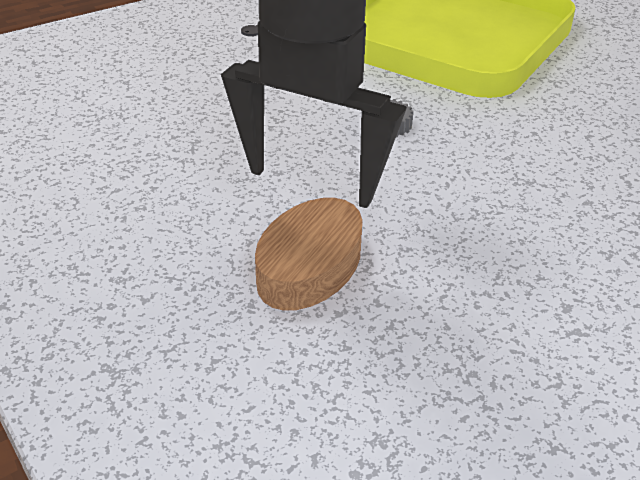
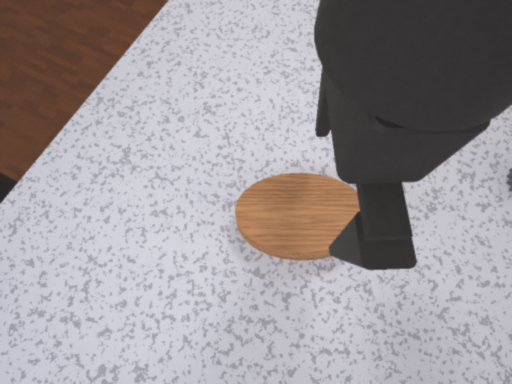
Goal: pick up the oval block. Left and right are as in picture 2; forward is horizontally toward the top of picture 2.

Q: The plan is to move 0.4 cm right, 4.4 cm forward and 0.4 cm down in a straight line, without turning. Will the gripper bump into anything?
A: No
